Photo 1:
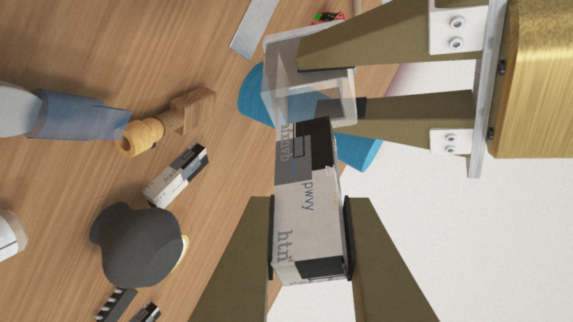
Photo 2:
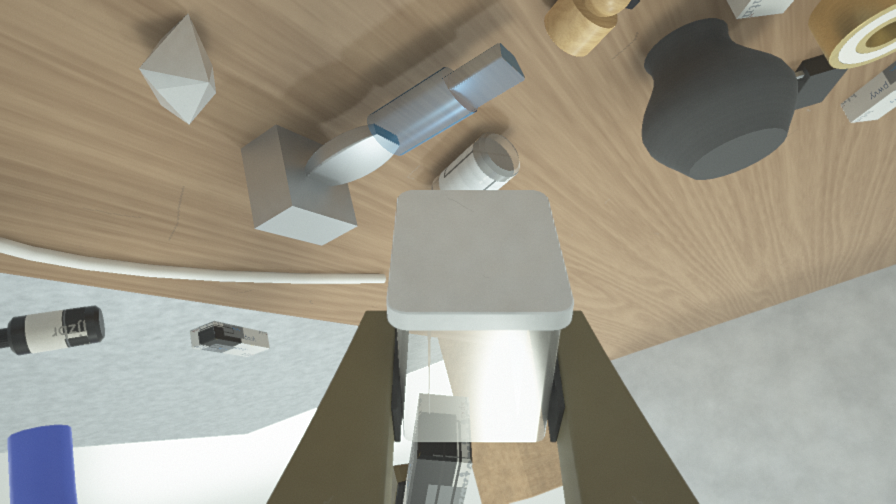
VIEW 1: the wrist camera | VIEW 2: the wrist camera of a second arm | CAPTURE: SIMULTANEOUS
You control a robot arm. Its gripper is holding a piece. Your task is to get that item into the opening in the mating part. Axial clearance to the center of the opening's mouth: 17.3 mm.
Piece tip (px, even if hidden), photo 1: [306, 132]
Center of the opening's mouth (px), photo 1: [310, 108]
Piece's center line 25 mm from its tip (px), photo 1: [308, 181]
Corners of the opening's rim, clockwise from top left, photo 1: [275, 99], [337, 88], [344, 118], [286, 127]
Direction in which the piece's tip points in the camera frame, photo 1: [0.02, -0.71, 0.70]
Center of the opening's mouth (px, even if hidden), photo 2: [471, 373]
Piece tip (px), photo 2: [444, 424]
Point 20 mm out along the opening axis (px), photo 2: [468, 432]
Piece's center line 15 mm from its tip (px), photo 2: [437, 466]
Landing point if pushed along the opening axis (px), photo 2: [445, 372]
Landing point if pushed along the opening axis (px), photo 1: [306, 99]
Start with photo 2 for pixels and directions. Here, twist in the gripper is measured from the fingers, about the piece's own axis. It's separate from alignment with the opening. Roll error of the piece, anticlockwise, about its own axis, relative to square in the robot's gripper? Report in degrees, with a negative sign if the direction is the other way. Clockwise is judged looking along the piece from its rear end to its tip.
15
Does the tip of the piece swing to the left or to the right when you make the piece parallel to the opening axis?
Left
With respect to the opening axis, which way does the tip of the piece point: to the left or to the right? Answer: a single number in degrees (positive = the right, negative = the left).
7
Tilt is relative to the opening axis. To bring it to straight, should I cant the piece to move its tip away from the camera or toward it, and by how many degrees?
Tip toward the camera, 4°
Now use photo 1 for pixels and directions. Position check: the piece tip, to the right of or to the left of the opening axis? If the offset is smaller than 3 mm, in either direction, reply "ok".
ok
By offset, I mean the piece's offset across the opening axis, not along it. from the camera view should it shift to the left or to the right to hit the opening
to the right
